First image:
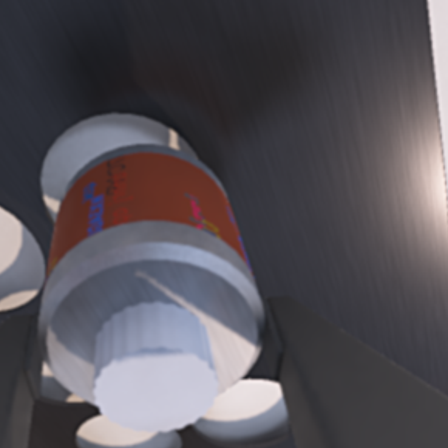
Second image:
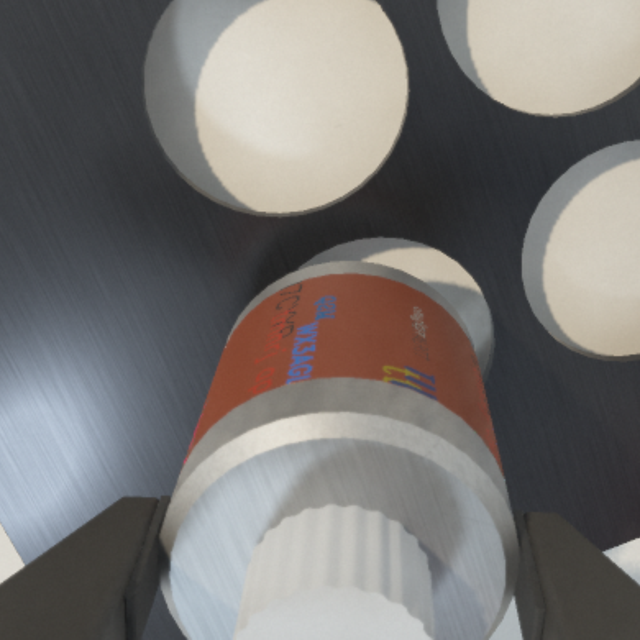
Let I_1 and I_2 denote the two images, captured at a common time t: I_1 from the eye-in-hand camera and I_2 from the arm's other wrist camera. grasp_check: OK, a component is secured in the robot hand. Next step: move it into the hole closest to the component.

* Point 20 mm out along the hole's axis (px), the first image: (116, 239)
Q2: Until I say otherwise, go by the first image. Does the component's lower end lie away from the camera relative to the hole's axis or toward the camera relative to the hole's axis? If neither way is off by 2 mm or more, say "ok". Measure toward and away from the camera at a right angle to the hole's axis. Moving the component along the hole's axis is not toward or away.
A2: ok
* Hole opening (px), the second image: (378, 350)
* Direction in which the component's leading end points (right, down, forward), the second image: [-0.02, -0.30, 0.95]
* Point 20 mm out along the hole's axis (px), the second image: (390, 406)
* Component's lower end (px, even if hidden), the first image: (144, 225)
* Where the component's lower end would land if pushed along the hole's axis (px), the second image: (346, 342)
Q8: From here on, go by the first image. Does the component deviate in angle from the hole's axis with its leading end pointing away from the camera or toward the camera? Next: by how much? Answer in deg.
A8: Away, 4 deg
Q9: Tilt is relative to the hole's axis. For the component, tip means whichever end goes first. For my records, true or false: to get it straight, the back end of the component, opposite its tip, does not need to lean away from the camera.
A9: False
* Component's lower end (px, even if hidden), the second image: (350, 372)
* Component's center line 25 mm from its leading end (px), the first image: (148, 281)
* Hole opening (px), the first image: (124, 197)
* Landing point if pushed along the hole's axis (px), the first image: (146, 202)
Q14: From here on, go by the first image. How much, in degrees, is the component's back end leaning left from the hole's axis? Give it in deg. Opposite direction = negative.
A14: -5
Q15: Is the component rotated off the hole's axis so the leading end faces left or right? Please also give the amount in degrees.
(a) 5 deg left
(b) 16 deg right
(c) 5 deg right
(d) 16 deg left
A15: a
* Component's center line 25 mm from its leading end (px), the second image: (345, 463)
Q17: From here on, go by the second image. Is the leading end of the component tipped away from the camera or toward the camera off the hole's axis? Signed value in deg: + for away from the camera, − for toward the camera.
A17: -2
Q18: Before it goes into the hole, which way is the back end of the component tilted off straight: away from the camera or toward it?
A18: The back end is tilted 2° away from the camera.
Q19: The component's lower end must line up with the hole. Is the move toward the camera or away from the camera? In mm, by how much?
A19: Away, 2.9 mm
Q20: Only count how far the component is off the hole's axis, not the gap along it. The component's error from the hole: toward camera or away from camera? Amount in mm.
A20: Toward camera, 2.9 mm.
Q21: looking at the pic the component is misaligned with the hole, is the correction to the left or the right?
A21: to the right
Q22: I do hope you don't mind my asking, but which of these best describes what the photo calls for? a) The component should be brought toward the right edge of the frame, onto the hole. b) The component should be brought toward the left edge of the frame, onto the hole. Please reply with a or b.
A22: a
